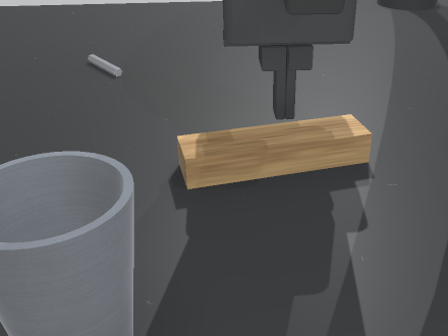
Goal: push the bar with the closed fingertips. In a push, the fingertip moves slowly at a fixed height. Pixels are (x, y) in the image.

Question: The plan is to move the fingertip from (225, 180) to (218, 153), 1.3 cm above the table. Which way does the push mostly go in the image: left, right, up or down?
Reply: up

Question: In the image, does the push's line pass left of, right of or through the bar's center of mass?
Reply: Left of it

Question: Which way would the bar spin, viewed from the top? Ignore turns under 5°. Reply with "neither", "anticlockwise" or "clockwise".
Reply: clockwise
